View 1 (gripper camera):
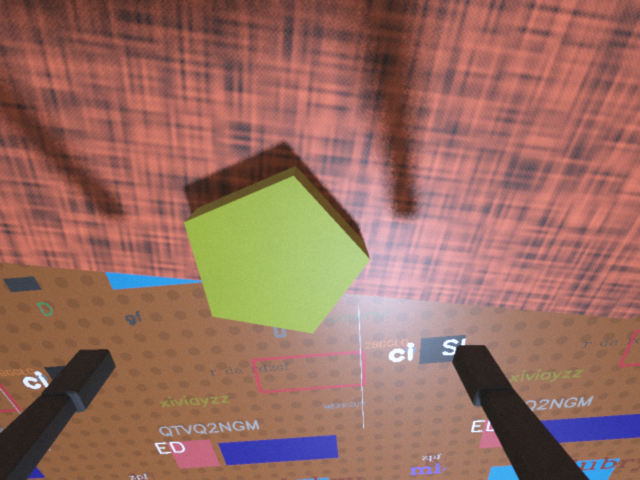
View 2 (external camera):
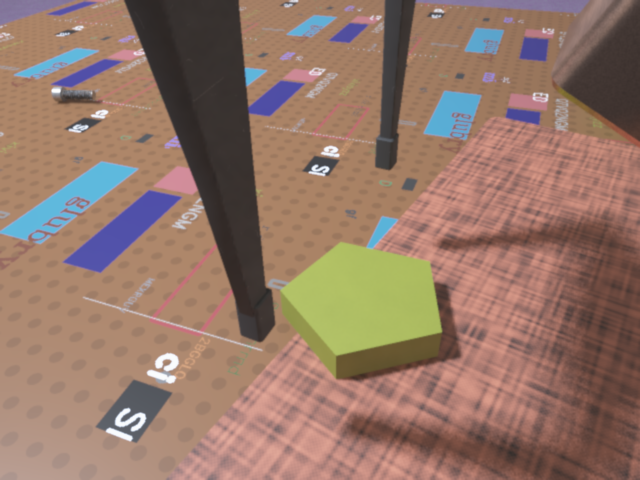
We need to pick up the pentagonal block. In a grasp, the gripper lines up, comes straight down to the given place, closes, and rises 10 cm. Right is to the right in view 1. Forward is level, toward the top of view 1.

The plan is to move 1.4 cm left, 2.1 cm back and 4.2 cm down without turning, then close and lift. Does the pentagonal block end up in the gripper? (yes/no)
no

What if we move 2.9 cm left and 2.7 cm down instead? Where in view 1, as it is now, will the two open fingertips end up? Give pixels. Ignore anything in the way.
(80, 304) and (354, 301)

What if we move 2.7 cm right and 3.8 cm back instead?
(216, 431) and (504, 427)
